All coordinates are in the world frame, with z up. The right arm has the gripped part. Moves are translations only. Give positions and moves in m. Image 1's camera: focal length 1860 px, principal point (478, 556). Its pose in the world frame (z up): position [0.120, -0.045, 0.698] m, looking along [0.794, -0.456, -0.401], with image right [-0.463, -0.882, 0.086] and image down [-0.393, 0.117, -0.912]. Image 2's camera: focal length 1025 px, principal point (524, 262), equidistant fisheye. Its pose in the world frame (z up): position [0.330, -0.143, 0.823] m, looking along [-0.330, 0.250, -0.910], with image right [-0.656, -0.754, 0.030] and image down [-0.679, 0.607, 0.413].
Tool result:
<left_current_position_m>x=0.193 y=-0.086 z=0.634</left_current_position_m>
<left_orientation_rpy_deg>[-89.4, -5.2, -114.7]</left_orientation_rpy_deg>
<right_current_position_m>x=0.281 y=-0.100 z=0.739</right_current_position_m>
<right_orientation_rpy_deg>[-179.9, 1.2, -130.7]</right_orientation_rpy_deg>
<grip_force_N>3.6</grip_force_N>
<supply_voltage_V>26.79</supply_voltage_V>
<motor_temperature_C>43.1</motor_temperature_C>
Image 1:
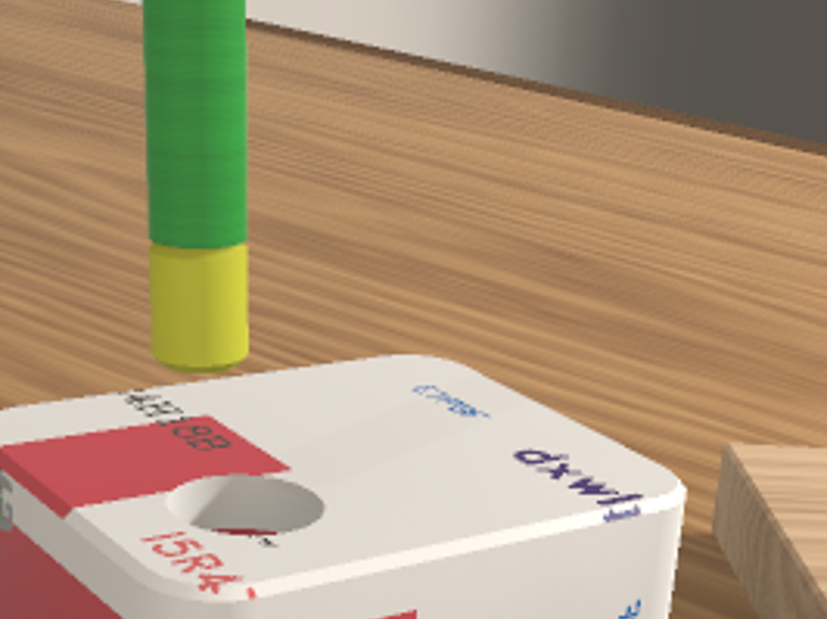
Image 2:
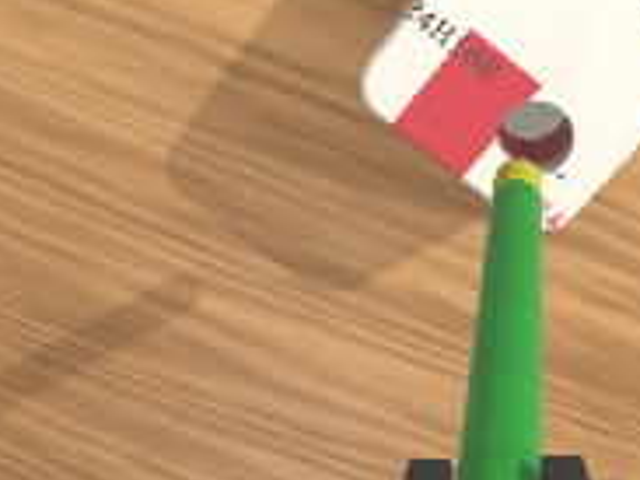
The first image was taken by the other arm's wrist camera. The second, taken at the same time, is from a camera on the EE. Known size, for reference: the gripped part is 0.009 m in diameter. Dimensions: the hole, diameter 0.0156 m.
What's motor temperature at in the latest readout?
43.1 C

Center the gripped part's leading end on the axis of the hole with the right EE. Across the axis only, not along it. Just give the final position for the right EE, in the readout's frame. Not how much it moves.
x=0.281 y=-0.105 z=0.739

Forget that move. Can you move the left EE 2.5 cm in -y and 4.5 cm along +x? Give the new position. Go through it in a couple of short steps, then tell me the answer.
Now at x=0.193 y=-0.086 z=0.634
Move by x=0.045 y=-0.025 z=0.000
x: 0.193 + 0.045 = 0.238
y: -0.086 - 0.025 = -0.111
z: 0.634 + 0.000 = 0.634
Final answer: x=0.238 y=-0.111 z=0.634
